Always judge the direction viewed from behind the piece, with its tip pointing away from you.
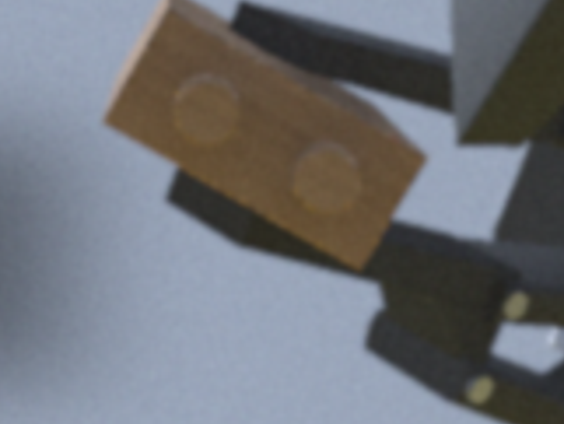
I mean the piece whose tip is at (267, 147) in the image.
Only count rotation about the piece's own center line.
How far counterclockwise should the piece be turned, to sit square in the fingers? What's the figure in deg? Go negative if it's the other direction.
-10
